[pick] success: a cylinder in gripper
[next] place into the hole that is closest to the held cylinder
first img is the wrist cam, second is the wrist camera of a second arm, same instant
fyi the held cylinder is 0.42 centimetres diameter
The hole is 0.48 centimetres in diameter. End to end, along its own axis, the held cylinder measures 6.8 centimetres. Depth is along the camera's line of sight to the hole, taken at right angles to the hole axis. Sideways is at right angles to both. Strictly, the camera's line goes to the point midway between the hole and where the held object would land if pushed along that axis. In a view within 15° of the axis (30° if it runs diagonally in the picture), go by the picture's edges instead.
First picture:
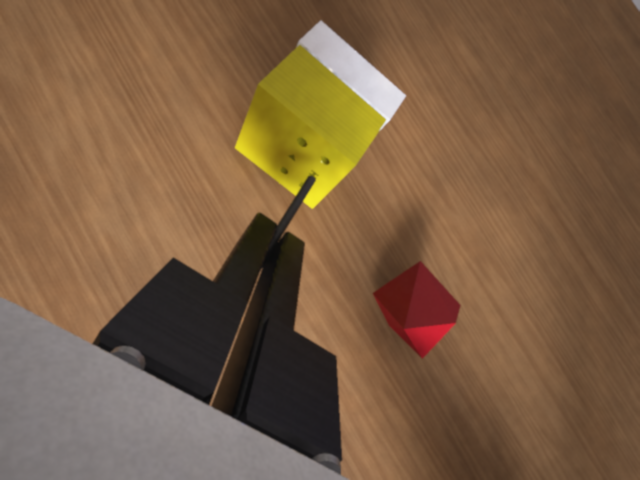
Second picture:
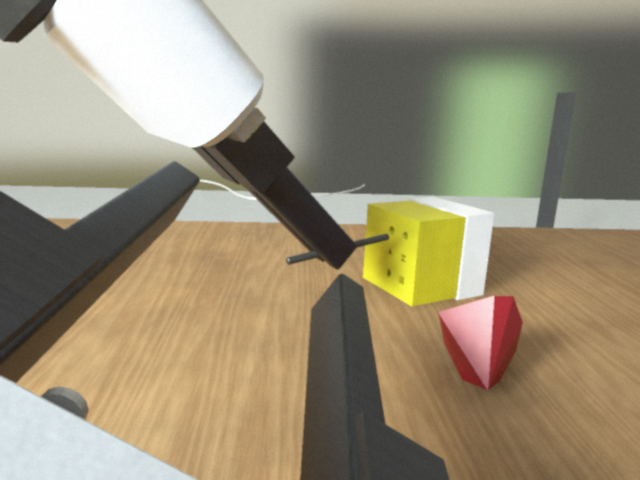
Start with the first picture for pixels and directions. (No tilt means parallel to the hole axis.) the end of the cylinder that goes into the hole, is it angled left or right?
left
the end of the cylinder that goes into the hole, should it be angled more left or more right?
right
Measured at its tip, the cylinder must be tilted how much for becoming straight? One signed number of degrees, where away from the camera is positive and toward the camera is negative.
+5.0°
